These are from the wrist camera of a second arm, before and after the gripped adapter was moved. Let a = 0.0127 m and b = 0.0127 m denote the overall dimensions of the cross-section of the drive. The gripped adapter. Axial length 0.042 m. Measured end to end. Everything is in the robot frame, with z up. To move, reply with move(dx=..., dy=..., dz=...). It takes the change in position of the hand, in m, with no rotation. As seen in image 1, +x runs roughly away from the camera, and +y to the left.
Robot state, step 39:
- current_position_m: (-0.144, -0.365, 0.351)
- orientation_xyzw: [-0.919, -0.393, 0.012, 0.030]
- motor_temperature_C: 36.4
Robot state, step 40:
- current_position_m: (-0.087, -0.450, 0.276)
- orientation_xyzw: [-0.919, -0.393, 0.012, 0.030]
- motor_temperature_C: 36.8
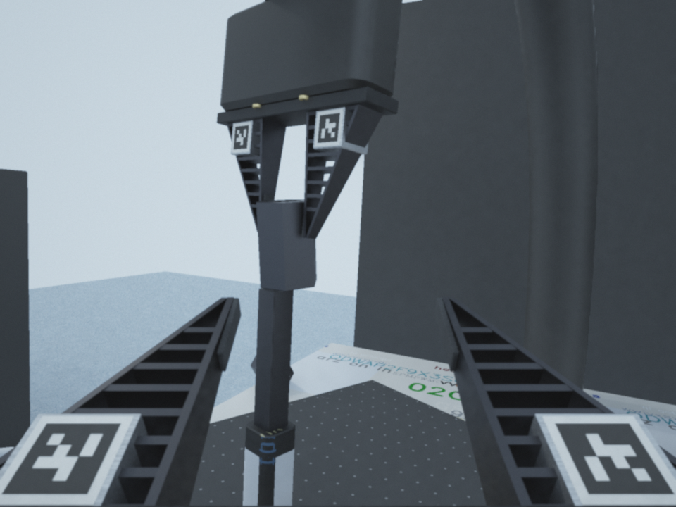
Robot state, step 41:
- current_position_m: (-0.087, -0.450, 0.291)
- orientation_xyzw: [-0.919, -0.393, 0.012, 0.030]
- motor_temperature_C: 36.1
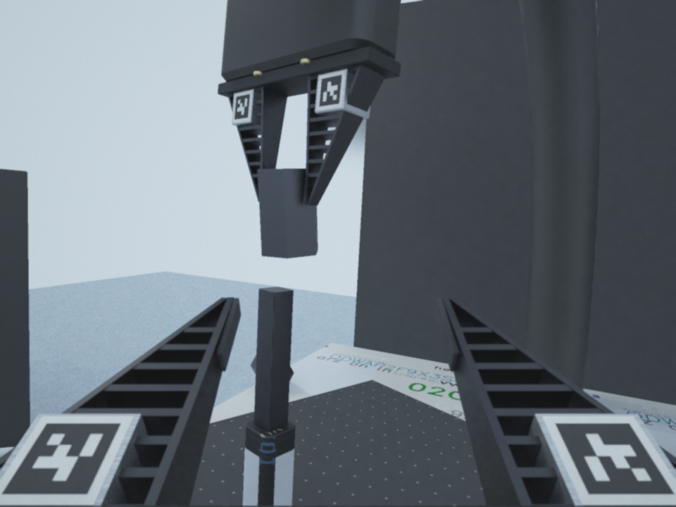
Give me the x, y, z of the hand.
(-0.087, -0.450, 0.291)
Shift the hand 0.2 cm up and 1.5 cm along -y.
move(dx=0.000, dy=-0.015, dz=0.002)
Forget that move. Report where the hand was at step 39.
(-0.144, -0.365, 0.351)
